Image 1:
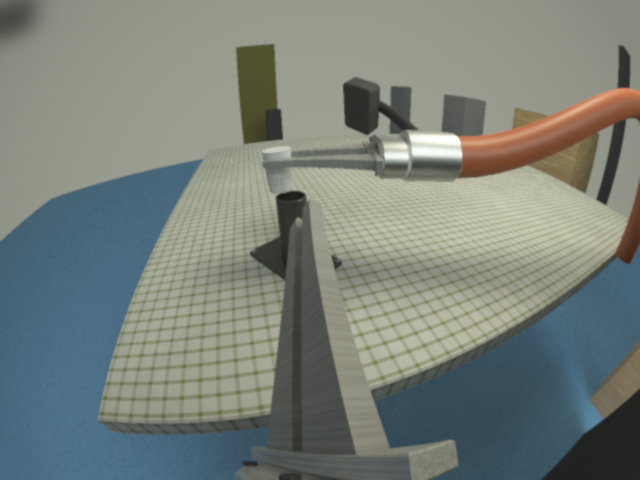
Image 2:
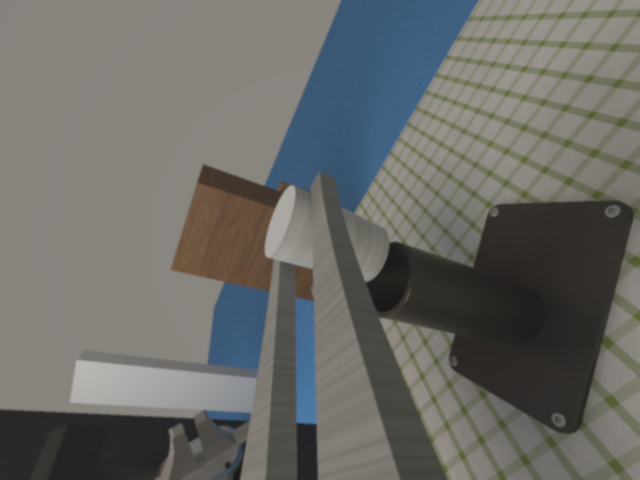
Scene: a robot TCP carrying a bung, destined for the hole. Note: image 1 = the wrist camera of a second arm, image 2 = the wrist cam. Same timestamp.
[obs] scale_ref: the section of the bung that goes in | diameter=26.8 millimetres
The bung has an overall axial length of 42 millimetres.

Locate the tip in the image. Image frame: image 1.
(281, 189)

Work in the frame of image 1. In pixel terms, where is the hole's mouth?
(290, 195)

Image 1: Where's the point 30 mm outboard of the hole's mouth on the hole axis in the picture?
(288, 167)

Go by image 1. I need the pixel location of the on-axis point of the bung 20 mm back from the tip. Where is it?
(278, 170)

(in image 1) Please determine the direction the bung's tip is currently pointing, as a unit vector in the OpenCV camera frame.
[0.07, 0.86, 0.51]

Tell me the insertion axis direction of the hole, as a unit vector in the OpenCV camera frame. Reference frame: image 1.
[0.03, 0.86, 0.52]

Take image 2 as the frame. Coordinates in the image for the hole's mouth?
(386, 278)

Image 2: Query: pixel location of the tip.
(370, 253)

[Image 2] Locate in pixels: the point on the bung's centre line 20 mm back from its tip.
(329, 238)

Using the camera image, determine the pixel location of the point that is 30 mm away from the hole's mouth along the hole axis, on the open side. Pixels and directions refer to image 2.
(322, 261)

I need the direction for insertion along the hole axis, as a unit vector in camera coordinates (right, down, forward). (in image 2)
[0.88, 0.27, 0.39]

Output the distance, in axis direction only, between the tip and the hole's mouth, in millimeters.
7.1 mm

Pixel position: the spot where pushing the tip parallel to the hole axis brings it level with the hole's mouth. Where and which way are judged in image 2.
(384, 257)

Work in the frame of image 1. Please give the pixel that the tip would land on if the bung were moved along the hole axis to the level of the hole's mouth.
(281, 195)

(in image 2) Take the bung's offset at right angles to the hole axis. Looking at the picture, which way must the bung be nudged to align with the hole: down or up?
Down

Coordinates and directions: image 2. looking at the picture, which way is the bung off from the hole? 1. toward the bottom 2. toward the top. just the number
2

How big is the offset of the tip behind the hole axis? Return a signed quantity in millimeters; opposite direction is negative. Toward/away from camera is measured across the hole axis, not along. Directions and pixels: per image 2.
5.4

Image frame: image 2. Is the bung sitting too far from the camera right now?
Yes

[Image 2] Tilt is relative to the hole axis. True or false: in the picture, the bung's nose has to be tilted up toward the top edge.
True

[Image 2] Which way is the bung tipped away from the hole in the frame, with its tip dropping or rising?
dropping

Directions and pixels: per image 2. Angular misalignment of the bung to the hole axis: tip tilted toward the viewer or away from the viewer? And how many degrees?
Toward, 1°
